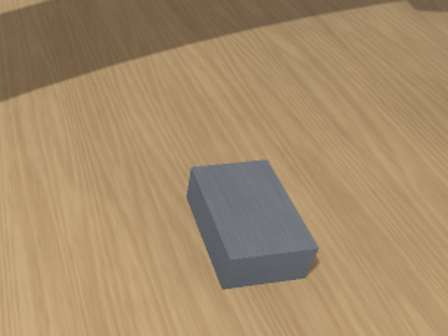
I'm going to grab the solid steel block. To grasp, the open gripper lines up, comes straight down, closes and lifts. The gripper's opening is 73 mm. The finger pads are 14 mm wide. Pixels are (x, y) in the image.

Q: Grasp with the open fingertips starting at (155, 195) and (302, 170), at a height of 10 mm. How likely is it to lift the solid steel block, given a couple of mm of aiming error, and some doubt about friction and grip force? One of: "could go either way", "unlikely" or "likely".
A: likely
